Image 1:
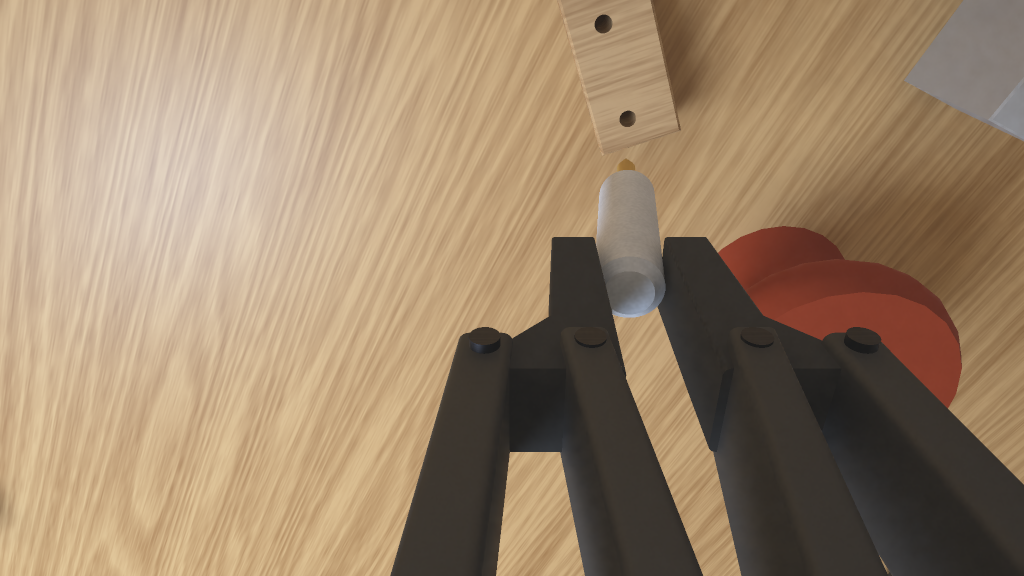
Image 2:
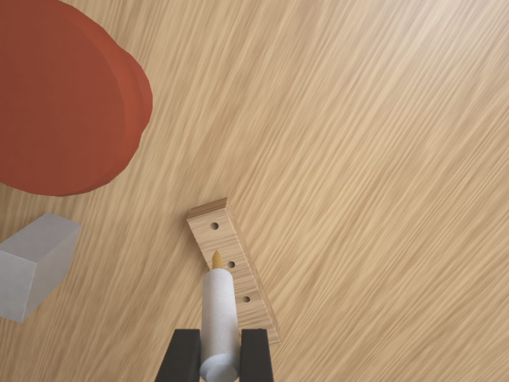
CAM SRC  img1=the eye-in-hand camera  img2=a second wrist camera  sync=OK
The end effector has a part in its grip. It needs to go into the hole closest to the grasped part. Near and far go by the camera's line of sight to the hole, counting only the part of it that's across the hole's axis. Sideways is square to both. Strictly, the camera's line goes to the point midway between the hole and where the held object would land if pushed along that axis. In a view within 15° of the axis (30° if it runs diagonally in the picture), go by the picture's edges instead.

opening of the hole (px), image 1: [627, 118]
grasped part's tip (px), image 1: [625, 159]
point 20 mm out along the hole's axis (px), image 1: [637, 138]
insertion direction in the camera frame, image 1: [0.00, -0.50, 0.86]
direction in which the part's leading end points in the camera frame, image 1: [0.14, -0.50, 0.85]
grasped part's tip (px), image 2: [216, 250]
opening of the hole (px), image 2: [214, 226]
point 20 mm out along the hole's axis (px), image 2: [210, 242]
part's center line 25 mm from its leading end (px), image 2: [217, 279]
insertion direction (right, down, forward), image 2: [0.00, -0.36, 0.93]
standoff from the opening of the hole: 32.1 mm
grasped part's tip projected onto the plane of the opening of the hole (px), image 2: [222, 222]
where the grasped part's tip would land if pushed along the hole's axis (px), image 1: [611, 125]

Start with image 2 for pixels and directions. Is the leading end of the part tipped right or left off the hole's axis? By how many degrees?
7° left

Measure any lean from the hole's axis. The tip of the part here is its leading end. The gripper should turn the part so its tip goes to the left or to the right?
So the tip goes to the right.

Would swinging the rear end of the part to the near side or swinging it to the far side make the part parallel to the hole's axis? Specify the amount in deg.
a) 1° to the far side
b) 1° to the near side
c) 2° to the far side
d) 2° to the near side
c

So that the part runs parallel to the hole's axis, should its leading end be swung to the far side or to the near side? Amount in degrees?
2° to the near side

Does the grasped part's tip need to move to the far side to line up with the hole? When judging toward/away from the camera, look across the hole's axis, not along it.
yes

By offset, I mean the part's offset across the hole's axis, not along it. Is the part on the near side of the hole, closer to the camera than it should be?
Yes
